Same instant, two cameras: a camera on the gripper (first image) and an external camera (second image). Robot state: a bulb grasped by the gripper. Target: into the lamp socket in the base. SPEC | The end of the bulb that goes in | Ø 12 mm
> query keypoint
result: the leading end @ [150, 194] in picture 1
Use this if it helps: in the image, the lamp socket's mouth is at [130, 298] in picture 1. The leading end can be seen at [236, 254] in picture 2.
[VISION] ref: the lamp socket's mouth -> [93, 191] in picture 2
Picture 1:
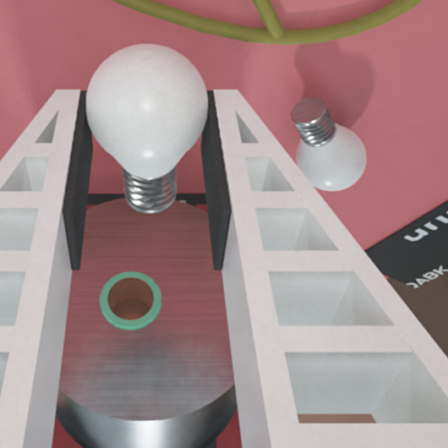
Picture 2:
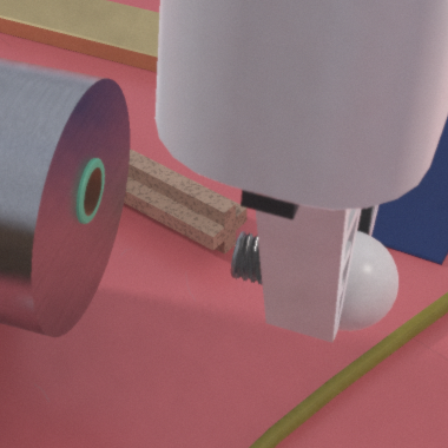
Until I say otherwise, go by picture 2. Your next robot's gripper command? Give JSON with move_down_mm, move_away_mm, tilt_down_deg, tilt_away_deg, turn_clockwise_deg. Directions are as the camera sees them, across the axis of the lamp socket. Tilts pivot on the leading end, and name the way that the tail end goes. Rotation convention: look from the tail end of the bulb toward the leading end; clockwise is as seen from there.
{"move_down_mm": -7.0, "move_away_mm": 0.4, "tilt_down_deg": 0, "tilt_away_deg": -3, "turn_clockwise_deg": 0}
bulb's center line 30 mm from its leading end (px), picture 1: [146, 89]
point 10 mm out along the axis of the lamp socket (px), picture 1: [129, 278]
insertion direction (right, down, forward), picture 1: [0.00, 0.71, 0.70]
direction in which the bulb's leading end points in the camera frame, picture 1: [0.03, 0.74, 0.68]
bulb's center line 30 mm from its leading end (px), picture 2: [362, 284]
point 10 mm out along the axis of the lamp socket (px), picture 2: [130, 200]
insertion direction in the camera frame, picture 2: [-0.90, -0.18, 0.39]
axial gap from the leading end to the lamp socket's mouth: 39 mm
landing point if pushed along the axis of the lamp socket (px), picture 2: [86, 219]
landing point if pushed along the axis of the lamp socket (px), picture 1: [149, 282]
